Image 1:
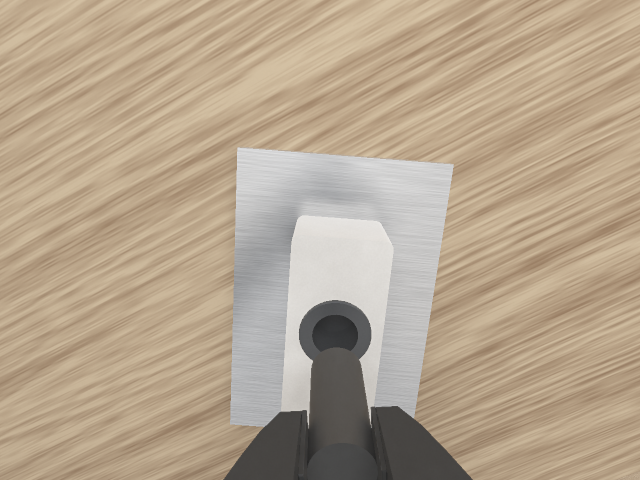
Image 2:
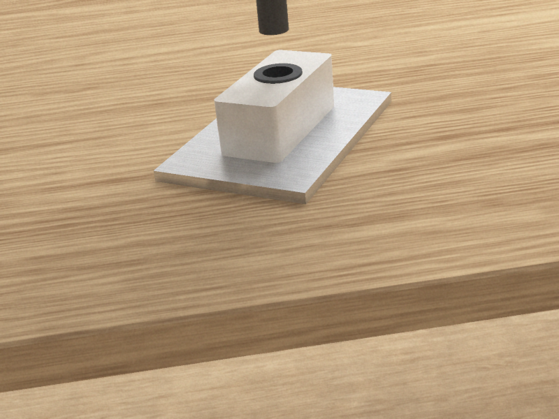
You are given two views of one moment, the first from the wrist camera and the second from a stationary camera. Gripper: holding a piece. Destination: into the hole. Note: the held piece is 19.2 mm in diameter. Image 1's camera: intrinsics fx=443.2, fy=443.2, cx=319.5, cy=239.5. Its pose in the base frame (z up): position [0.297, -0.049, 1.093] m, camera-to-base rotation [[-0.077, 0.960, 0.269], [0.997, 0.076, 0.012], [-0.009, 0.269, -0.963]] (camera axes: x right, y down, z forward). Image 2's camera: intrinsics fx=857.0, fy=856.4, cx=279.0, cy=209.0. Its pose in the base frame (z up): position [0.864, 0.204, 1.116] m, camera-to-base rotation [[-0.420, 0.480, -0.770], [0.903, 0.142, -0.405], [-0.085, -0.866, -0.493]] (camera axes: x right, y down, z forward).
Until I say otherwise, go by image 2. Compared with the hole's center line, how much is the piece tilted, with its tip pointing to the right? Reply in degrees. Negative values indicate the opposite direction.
0
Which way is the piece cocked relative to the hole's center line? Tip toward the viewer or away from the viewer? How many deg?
0°
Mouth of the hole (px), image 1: (335, 335)
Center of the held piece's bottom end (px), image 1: (336, 370)
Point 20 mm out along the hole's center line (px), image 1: (336, 359)
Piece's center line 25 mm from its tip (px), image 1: (338, 412)
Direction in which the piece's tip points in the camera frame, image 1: [0.00, -0.27, 0.96]
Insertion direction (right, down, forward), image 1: [0.01, -0.27, 0.96]
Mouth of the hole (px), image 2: (277, 71)
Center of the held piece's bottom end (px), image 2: (273, 30)
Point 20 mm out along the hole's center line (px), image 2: (275, 42)
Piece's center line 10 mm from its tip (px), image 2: (272, 15)
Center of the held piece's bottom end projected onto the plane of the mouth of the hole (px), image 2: (277, 71)
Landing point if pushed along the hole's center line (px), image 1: (334, 335)
